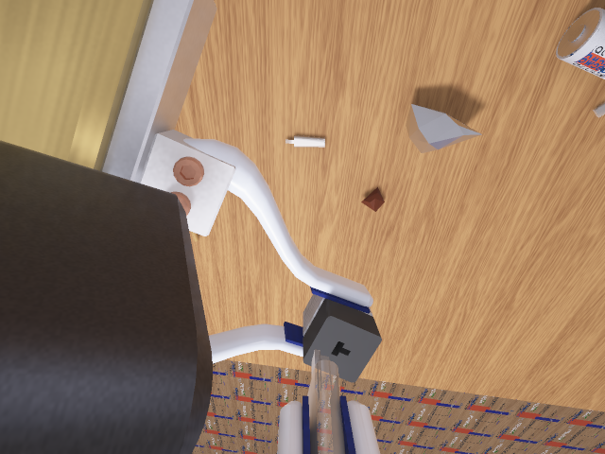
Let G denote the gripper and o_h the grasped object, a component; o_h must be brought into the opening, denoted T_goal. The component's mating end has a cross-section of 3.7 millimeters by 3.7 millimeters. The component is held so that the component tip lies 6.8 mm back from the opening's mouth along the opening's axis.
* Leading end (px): (320, 357)
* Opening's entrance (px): (342, 350)
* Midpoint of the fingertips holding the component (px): (323, 413)
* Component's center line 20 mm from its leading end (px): (325, 436)
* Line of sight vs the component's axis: 38°
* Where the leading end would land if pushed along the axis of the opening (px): (319, 338)
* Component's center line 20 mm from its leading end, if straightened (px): (327, 437)

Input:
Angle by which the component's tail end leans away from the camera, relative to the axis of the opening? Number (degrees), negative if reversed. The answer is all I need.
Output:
-1

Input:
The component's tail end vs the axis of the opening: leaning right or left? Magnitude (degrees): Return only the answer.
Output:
Left, 1°

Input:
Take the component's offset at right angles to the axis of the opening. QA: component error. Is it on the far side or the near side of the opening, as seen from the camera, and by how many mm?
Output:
Near side, 4.2 mm
